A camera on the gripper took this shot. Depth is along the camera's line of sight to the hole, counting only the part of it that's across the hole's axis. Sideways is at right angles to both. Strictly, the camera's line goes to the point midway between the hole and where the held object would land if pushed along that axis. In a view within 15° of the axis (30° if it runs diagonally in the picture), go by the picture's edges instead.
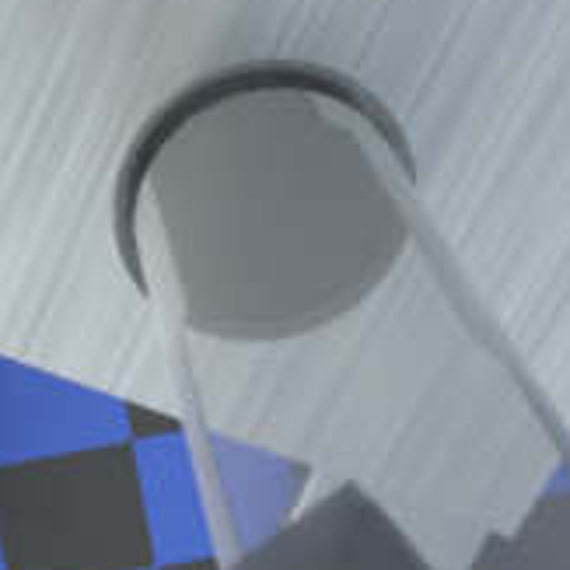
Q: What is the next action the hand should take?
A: It's lined up and straight, so guide it straight in.
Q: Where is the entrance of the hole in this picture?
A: (264, 205)
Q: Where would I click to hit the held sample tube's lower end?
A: (267, 213)
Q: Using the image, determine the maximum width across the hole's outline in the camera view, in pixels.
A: 280 px
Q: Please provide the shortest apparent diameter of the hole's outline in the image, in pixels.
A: 250 px
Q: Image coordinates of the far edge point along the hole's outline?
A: (312, 317)
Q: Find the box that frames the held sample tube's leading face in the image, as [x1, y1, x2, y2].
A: [147, 98, 388, 322]
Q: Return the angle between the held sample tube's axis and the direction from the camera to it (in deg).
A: 24°
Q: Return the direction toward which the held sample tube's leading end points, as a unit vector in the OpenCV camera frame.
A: [0.00, -0.45, 0.89]
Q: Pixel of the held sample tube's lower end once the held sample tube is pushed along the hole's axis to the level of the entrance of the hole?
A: (264, 205)
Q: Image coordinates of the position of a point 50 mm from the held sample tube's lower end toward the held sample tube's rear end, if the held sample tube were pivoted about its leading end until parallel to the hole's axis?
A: (372, 456)
